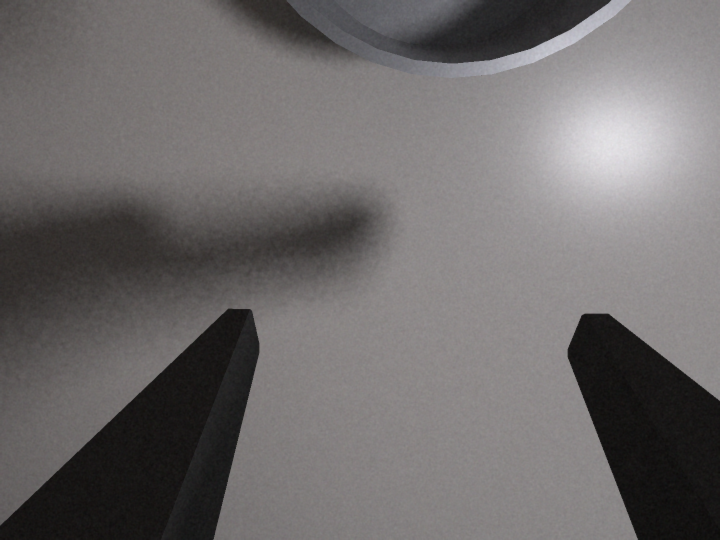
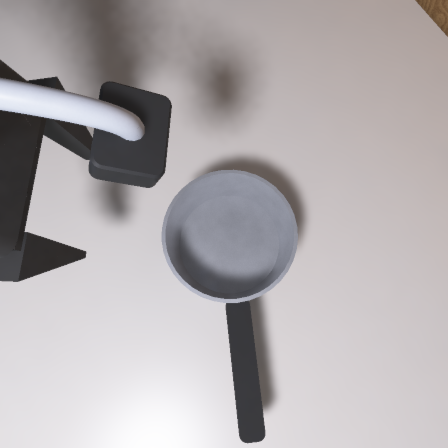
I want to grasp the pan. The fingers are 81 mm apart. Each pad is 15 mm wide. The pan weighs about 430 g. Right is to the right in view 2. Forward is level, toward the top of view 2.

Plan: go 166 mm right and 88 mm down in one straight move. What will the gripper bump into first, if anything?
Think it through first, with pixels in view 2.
Path of the gripper's tip: (86, 204) to (270, 228)
Height above the table: 83 mm to -4 mm
After 73 mm, a finger hits the pan at (166, 257).
Answer: The pan
